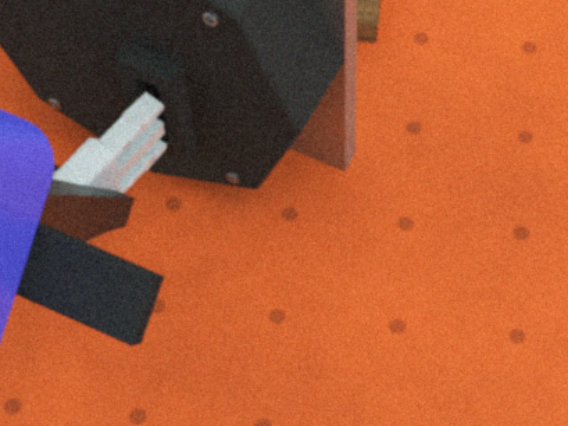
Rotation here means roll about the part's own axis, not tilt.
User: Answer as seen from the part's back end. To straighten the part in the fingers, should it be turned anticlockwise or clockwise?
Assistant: anticlockwise
